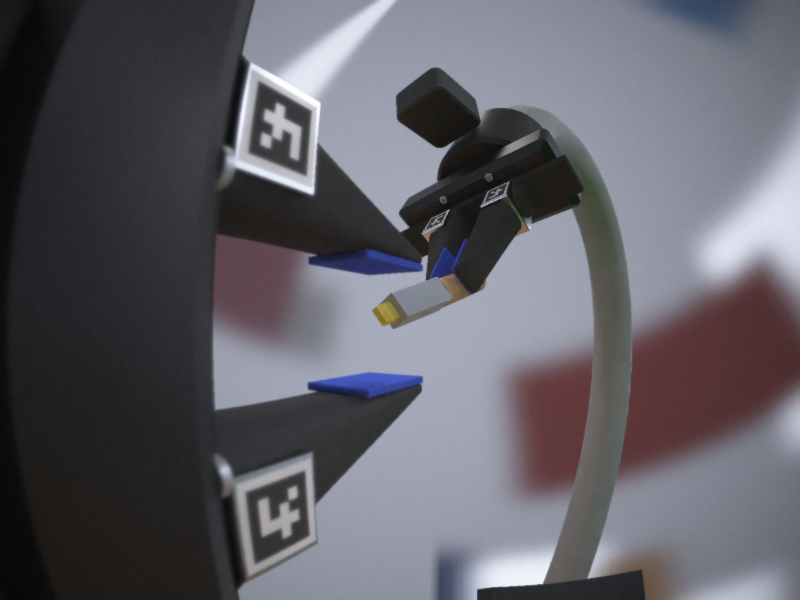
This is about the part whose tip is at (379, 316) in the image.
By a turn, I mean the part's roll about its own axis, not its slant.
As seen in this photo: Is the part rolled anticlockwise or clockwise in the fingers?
anticlockwise
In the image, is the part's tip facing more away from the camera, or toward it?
toward
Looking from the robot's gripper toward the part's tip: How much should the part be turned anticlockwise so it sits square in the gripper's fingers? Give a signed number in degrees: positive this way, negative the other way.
19
